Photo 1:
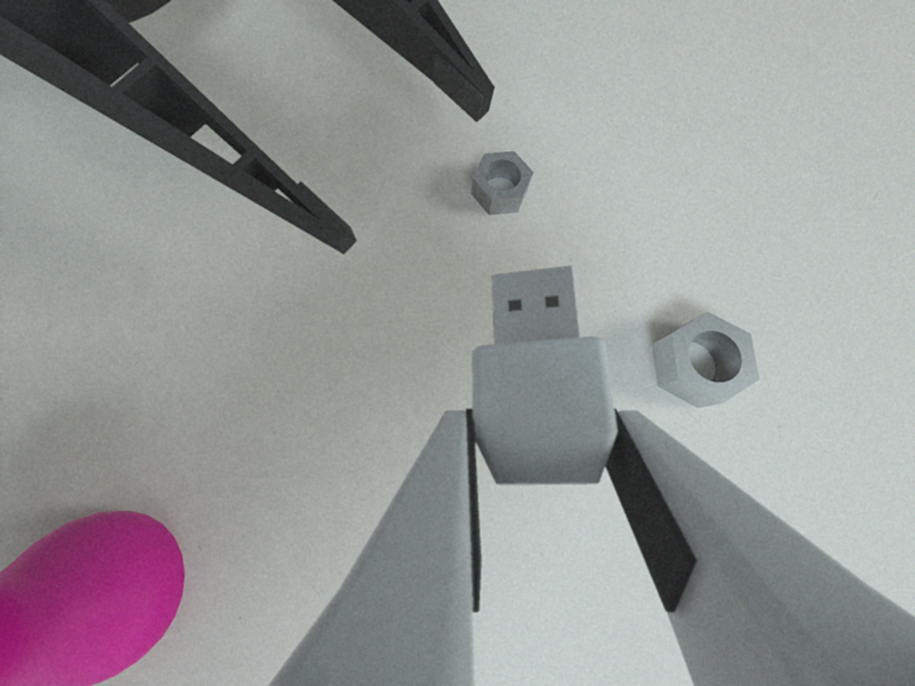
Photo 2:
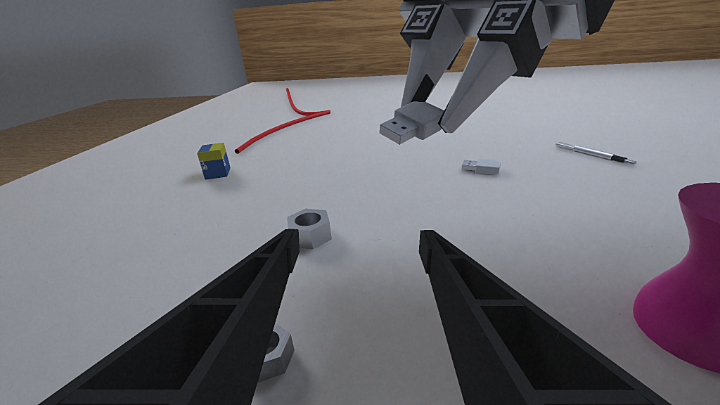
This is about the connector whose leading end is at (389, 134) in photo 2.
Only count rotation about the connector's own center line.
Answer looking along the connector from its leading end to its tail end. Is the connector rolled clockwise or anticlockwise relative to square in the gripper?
clockwise
